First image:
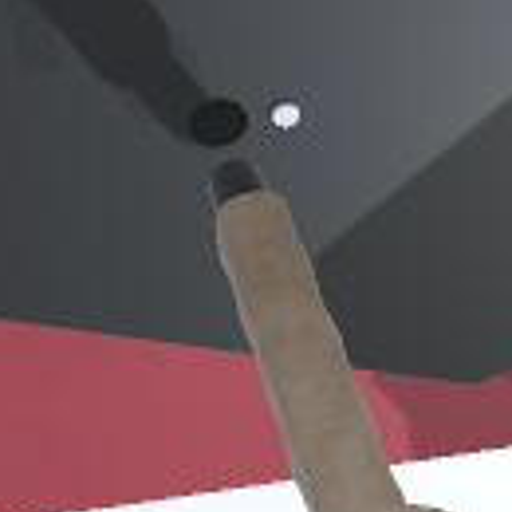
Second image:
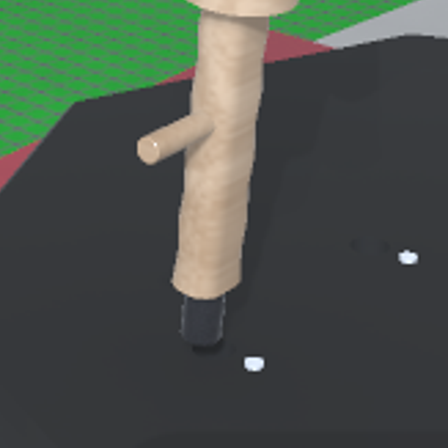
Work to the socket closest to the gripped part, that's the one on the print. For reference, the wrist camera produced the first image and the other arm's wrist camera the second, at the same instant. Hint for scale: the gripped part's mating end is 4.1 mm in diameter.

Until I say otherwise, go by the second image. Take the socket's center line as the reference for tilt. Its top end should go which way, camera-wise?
Away from the camera.
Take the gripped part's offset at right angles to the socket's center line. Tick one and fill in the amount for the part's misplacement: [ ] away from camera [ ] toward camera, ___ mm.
Toward camera, 2.8 mm
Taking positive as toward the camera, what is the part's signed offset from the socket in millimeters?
+2.8 mm
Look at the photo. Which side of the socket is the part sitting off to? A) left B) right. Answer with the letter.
A
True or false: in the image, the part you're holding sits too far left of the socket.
True
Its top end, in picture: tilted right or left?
right
